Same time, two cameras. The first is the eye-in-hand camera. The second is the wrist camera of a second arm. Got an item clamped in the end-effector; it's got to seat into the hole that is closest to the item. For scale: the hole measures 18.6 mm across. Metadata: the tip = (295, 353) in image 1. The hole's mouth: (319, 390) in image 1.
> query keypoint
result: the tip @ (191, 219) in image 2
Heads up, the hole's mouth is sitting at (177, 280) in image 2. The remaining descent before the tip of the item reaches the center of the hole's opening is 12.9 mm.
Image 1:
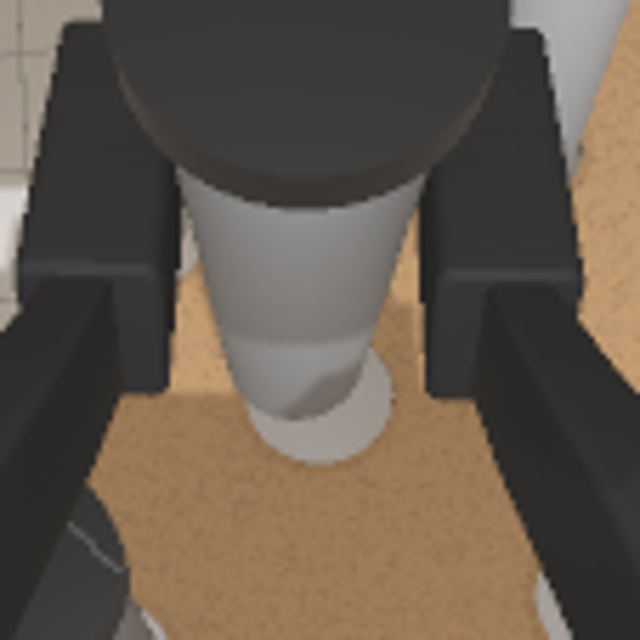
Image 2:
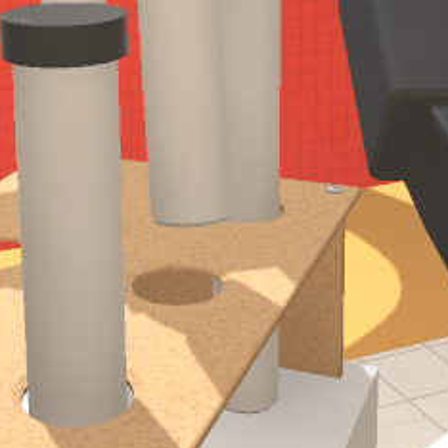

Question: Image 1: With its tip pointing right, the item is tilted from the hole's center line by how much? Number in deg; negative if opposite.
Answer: 0

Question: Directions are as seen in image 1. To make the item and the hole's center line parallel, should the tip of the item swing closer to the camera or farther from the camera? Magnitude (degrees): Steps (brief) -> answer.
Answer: Tip at (295, 353)
50 mm back along its center line: (297, 264)
If it were straight, that would be at (297, 168)
The difference has a component of 92.2 px closer to the camera
At about 10.37 px/mm, that's 92.2 / 10.37 = 8.9 mm
Its tail end leans asin(8.9 / 50) = 10° that way, so its tip points farther from the camera
Answer: closer, 10 deg

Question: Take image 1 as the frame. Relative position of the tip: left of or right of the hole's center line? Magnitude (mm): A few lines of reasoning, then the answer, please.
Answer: Tip at (295, 353), hole at (319, 390)
Gap along the axis ≈ 12.9 mm
Pushed straight in, it lands at (294, 386)
Its miss has a component of 24.8 px left
Scale that way ≈ 7.97 px/mm
Offset = 24.8 / 7.97 = 3.1 mm
Answer: left, 3.1 mm
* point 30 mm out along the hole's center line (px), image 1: (324, 305)
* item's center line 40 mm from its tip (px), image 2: (179, 20)
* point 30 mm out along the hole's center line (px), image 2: (175, 138)
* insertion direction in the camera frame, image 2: [0.02, 0.98, 0.20]
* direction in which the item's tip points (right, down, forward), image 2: [0.06, 1.00, 0.02]
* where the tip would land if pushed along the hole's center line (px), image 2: (192, 279)
